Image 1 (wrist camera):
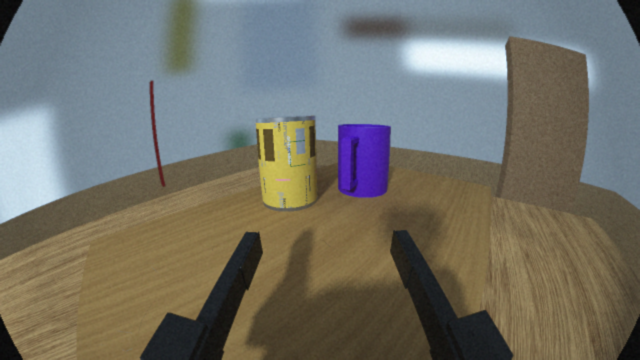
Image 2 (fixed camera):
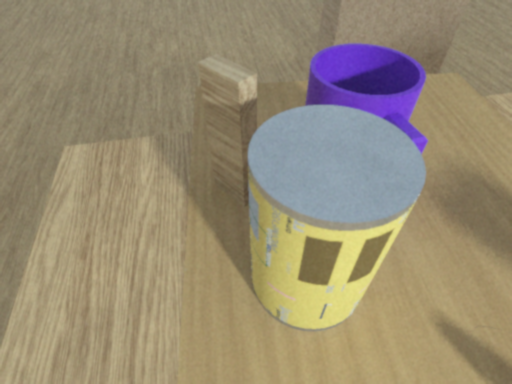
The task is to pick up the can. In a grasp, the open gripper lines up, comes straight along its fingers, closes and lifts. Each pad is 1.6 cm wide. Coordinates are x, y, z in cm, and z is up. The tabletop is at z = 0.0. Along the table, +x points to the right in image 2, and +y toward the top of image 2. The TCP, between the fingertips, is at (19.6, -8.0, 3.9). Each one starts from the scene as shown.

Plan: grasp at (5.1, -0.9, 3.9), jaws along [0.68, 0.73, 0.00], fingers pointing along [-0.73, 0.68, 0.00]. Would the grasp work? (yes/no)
yes

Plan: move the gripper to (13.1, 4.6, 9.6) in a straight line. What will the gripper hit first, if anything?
Nothing

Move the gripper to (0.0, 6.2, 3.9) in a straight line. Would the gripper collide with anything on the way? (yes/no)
yes

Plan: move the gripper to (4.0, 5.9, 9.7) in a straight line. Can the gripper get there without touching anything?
No
